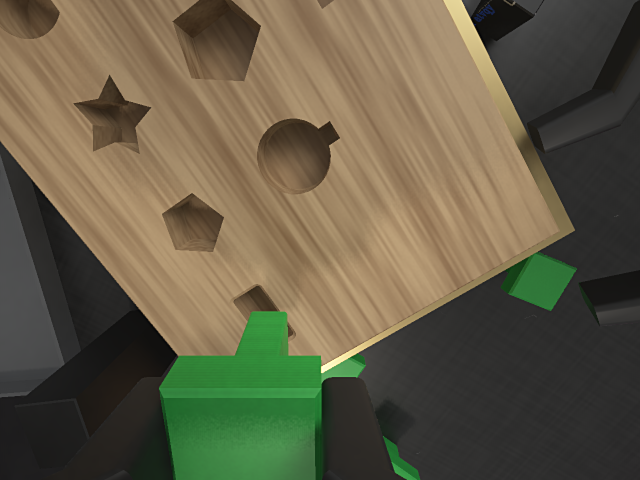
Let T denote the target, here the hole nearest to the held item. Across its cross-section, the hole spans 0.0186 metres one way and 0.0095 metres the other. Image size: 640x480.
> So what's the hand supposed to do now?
Swing the held item's back end 2 deg to the near side, pivoting on its tip. Roll it 33 deg counterclockwise, as seen from its back end. Shift the held item 3.9 mm left and 2.4 mm to the far side. Then guide it straight in.
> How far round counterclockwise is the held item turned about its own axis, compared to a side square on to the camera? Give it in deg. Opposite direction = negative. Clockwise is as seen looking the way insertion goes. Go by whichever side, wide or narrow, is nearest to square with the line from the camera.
+14
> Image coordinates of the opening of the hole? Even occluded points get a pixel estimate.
(263, 319)
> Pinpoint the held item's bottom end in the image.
(270, 343)
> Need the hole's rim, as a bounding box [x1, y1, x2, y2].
[231, 285, 294, 350]
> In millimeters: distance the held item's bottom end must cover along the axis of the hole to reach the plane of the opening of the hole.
15.1 mm
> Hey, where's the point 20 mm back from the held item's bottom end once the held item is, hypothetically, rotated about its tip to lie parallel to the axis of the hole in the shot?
(255, 396)
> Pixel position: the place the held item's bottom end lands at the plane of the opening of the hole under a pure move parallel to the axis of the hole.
(278, 316)
